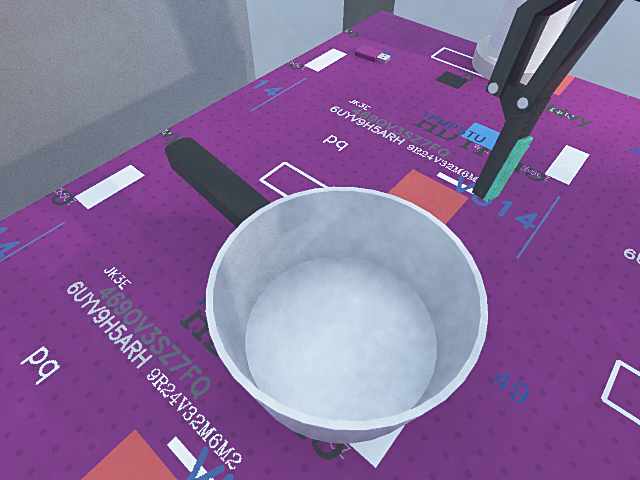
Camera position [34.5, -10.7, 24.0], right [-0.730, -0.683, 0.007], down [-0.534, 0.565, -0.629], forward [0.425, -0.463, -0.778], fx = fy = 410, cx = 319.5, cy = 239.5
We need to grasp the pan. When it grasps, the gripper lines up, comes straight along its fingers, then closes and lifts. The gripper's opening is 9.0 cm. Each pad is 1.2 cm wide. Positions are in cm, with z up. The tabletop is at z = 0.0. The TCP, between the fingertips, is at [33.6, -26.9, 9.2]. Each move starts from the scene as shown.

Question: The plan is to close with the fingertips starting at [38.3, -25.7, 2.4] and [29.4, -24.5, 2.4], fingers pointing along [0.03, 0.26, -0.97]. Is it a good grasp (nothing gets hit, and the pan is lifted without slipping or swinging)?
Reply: No

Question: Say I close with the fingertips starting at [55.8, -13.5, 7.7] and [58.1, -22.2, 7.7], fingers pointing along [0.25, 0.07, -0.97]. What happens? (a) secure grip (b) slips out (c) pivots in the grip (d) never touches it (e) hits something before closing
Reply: d
